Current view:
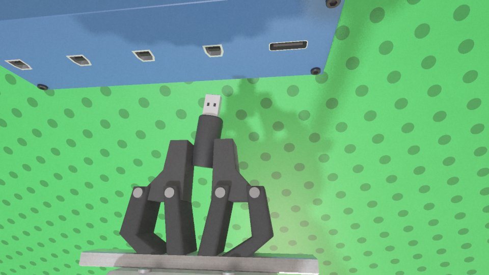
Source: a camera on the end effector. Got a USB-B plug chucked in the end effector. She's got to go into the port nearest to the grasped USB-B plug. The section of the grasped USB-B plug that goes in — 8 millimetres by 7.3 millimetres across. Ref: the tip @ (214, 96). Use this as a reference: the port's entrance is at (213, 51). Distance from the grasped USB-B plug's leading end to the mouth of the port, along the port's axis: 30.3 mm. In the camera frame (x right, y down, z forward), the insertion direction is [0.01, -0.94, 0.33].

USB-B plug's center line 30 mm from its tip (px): (205, 151)
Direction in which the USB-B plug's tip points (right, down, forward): [0.14, -0.98, 0.17]
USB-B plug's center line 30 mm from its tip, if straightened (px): (211, 149)
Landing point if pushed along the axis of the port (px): (217, 50)
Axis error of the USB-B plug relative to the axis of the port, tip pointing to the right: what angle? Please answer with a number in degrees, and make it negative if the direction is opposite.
6
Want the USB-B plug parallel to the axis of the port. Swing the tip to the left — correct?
Yes
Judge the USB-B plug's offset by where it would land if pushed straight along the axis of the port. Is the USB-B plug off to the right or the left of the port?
It's off to the right.
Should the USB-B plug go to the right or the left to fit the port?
It should go to the left.
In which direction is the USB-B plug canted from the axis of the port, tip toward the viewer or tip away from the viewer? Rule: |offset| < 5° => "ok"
Toward
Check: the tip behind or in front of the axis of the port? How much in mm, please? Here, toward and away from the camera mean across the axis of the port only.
In front, 1.0 mm
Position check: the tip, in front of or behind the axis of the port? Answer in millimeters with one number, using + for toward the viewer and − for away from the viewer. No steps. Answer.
1.0
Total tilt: 12°
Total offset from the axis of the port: 2.4 mm
